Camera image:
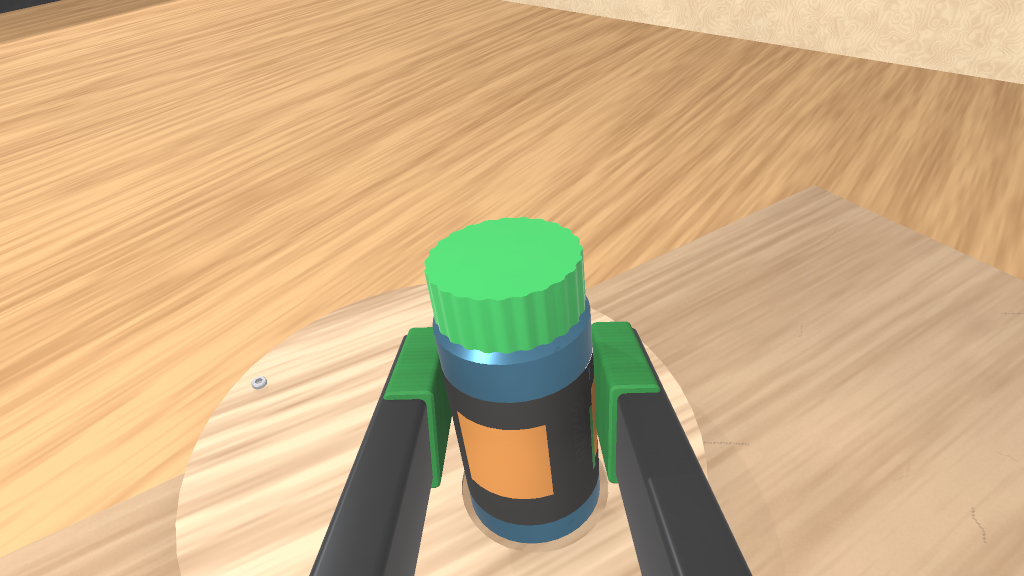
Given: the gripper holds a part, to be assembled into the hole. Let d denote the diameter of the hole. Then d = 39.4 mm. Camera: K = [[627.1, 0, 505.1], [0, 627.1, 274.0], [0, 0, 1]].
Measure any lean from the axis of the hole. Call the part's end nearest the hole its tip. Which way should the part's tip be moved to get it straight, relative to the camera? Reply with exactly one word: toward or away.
away
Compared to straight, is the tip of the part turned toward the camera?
Yes
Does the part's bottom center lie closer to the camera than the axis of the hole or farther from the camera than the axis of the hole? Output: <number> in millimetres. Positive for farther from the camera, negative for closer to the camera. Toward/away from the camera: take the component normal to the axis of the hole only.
-7.0
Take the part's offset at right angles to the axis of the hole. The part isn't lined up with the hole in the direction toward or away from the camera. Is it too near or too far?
Too near
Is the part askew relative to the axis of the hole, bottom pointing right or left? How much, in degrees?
right, 5°
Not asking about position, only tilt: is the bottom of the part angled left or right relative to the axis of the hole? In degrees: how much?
right, 5°
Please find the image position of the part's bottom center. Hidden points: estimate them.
(535, 490)
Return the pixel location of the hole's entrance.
(534, 482)
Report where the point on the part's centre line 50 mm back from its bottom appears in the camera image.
(514, 336)
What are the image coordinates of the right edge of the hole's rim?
(607, 482)
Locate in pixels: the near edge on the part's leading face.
(535, 540)
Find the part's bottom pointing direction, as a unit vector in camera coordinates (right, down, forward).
[0.12, 0.84, 0.53]
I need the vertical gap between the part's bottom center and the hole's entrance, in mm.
6.8 mm
